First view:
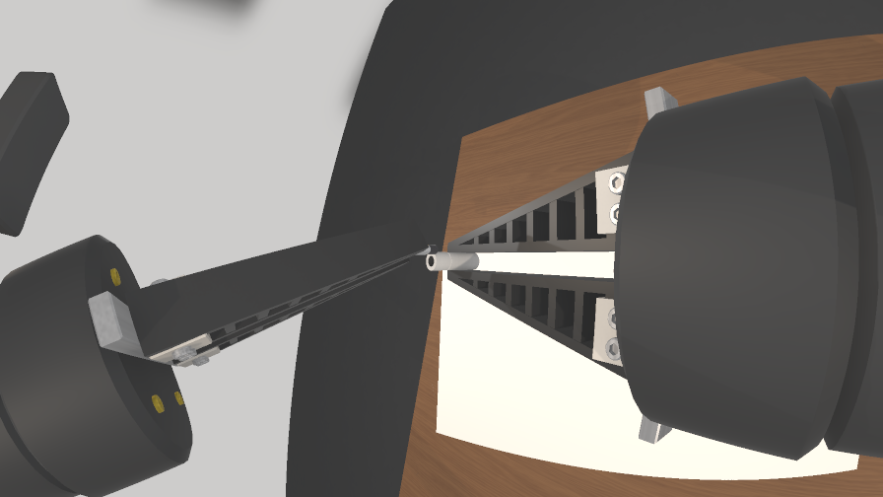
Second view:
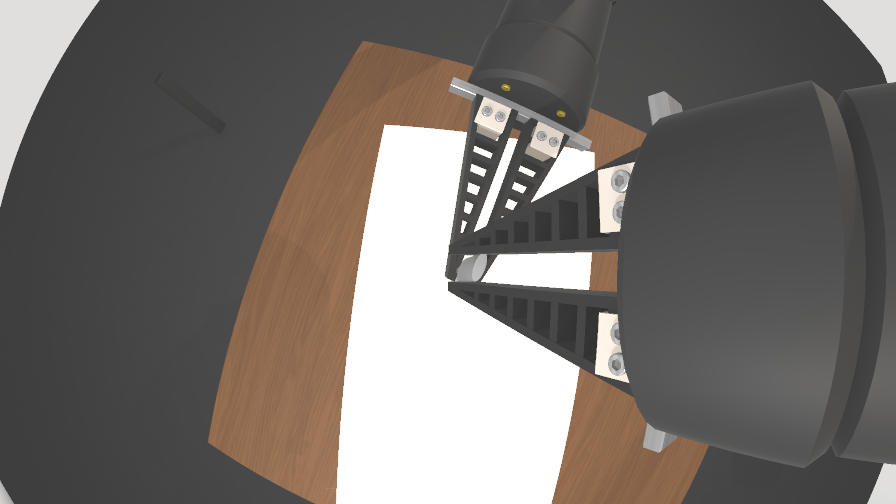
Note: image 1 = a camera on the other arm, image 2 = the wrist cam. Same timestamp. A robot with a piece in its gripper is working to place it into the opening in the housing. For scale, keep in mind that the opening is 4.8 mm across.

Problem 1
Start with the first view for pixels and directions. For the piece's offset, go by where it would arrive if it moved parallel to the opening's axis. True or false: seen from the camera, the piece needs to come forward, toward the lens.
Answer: False

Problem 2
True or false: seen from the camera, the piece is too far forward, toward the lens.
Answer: True

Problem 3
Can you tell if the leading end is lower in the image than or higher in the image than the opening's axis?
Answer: higher

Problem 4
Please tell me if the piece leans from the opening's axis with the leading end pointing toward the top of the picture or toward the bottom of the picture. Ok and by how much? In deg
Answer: 0°
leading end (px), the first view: (435,249)
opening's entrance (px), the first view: (431,261)
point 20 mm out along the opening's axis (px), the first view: (391,261)
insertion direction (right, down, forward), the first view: [0.82, 0.02, 0.58]
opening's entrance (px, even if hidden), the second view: (467,280)
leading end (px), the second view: (460,271)
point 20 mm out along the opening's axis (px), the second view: (476,281)
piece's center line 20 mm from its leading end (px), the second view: (469,268)
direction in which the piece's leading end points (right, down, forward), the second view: [-0.18, 0.10, 0.98]
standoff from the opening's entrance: 0.2 mm
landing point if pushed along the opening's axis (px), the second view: (460,271)
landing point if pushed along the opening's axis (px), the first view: (435,249)

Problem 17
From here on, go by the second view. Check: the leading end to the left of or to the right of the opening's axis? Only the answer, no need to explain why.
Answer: left
